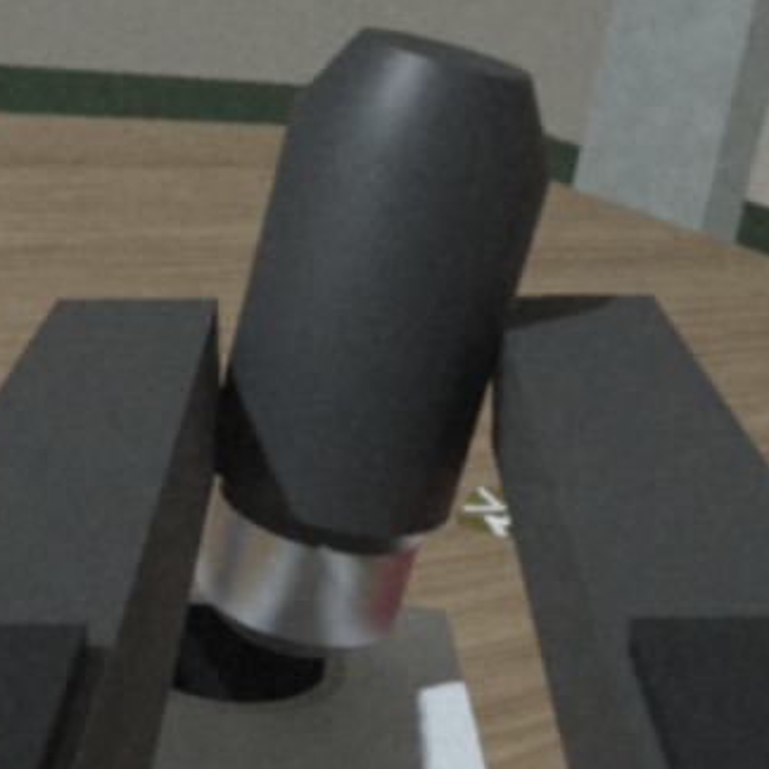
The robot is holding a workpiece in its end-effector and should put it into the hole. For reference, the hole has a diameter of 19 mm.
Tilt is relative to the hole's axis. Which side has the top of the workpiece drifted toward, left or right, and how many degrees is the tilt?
Right, 4°
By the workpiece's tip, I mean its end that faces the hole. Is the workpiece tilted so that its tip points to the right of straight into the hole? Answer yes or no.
no
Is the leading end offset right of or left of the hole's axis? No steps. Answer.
Right
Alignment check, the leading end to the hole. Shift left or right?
Left
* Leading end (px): (289, 620)
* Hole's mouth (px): (221, 650)
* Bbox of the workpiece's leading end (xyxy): [220, 585, 359, 658]
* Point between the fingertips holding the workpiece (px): (356, 368)
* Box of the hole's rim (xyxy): [115, 603, 325, 703]
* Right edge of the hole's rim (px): (325, 669)
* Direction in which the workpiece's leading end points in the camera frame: [-0.26, 0.92, 0.29]
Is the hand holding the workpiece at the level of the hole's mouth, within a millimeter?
No
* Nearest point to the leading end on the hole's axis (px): (229, 608)
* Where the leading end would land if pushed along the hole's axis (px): (281, 663)
